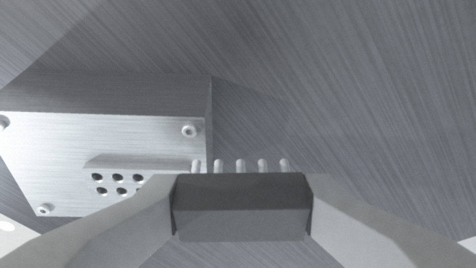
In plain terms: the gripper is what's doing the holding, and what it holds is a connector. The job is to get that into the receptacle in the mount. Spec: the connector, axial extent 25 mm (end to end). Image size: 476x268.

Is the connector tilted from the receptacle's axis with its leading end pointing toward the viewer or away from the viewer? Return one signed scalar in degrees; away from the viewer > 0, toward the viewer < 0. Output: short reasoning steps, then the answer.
Leading end at (240, 169)
20 mm back along its center line: (241, 213)
If it were straight, that would be at (240, 213)
The difference has a component of 0.3 px away from the viewer
At about 2.03 px/mm, that's 0.3 / 2.03 = 0.1 mm
Its rear end leans asin(0.1 / 20) = 0° that way
So: 0
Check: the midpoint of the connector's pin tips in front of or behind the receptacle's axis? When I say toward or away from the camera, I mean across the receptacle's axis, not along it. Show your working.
Leading end at (240, 169), receptacle at (139, 185)
Gap along the axis ≈ 2.3 mm
Pushed straight in, it lands at (240, 165)
Its miss has a component of 35.3 px toward the viewer
Scale that way ≈ 1.79 px/mm
Offset = 35.3 / 1.79 = 19.7 mm
So: in front
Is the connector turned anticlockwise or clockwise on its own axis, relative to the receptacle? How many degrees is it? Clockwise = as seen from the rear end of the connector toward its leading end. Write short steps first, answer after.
Across its leading end, its midline runs from (193, 170) to (287, 169)
Matched to the receptacle, that would run from (193, 169) to (286, 170)
So it's rolled about 2° anticlockwise
So: anticlockwise, 2°
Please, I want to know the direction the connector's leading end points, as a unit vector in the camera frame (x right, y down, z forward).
[-0.02, -0.62, 0.78]
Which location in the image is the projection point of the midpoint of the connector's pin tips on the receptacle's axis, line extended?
(137, 189)
